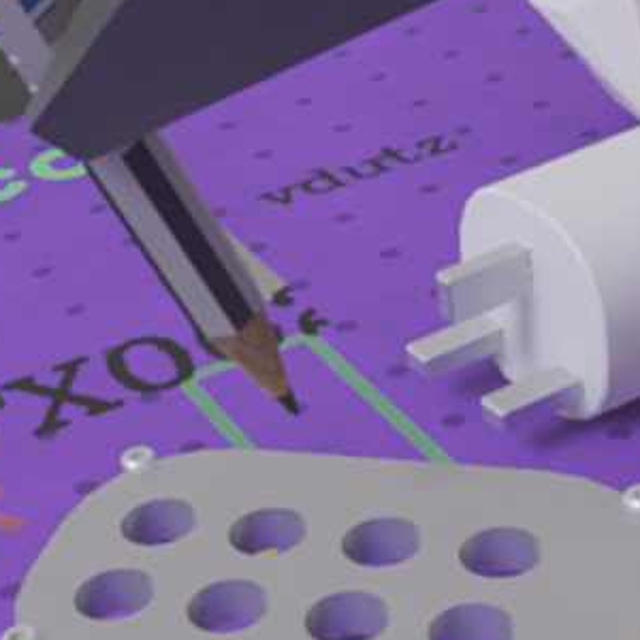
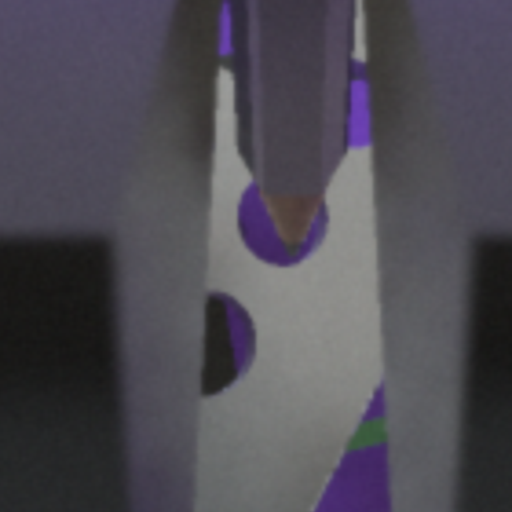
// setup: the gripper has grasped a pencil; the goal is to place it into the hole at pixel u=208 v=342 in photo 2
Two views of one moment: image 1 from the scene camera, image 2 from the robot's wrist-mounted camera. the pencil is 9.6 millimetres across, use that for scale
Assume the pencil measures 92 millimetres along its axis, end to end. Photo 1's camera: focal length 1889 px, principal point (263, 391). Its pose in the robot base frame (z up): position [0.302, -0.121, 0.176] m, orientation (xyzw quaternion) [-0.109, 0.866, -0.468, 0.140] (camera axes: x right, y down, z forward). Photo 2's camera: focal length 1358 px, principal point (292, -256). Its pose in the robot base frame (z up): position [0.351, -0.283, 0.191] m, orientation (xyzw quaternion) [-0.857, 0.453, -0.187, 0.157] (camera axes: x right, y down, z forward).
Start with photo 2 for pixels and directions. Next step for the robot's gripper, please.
Tilt the pencil's back end 10° right and 19° down in the image, pivoting on its leading end. Move the pencil 6 mm left and 7 mm down in the image. Then slide it straight in.
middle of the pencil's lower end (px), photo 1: (296, 413)
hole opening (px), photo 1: (382, 541)
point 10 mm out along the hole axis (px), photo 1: (373, 474)
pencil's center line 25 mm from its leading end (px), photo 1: (205, 274)
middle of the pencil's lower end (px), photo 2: (292, 252)
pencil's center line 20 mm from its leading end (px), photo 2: (292, 145)
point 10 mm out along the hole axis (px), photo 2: (221, 337)
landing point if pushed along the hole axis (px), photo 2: (263, 270)
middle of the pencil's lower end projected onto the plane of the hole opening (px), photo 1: (314, 529)
